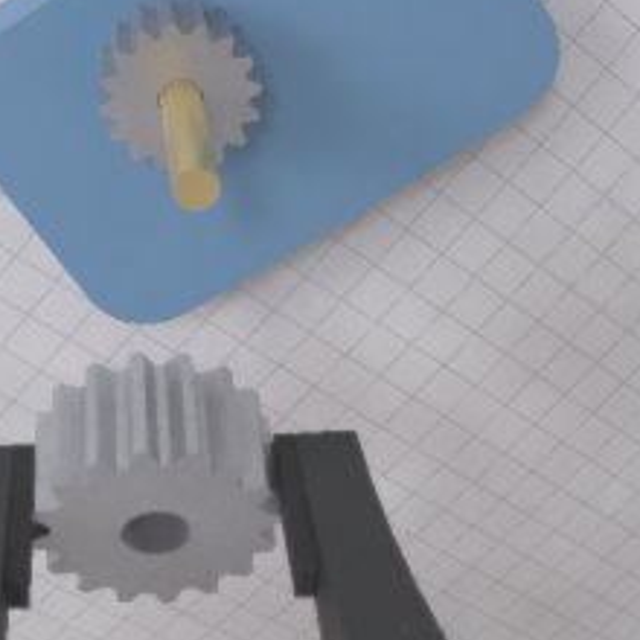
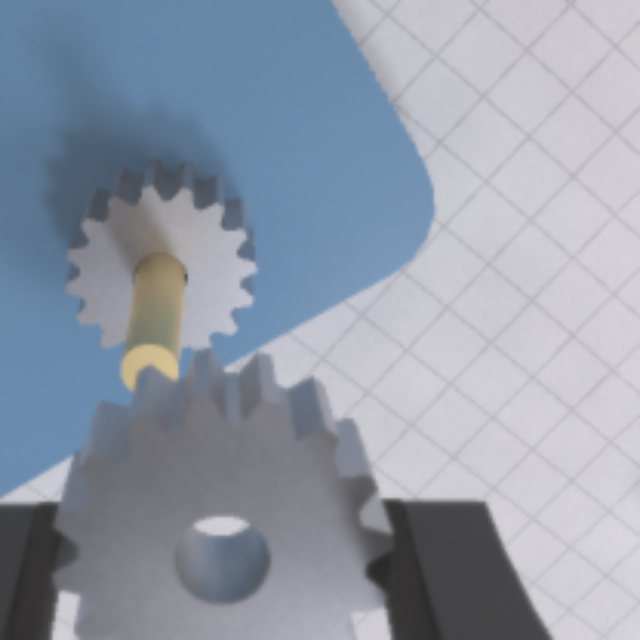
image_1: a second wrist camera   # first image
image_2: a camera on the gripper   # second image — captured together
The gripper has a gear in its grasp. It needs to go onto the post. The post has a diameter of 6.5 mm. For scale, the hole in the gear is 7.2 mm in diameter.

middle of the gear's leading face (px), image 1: (151, 434)
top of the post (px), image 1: (196, 189)
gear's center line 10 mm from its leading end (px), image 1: (155, 504)
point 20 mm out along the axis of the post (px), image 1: (209, 266)
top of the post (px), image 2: (149, 371)
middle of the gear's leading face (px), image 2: (221, 496)
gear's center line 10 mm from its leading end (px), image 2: (222, 541)
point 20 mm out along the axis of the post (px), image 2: (140, 453)
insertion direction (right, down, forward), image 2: [-0.10, -0.56, 0.82]
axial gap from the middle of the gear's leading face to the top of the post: 42.3 mm
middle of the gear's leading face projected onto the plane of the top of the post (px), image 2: (220, 306)
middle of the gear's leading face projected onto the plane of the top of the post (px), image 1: (138, 242)

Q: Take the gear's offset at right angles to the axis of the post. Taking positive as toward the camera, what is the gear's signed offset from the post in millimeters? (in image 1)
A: -7.0 mm

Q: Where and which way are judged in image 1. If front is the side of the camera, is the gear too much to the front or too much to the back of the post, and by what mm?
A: Too much to the back, 7.0 mm.

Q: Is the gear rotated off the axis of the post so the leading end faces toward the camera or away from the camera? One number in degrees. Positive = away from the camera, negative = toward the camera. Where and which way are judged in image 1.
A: -9

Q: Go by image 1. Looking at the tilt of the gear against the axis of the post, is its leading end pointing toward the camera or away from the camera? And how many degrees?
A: toward, 9°

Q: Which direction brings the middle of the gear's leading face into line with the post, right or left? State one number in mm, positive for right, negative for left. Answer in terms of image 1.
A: 8.7

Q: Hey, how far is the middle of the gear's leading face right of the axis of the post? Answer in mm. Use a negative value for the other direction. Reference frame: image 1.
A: -8.7
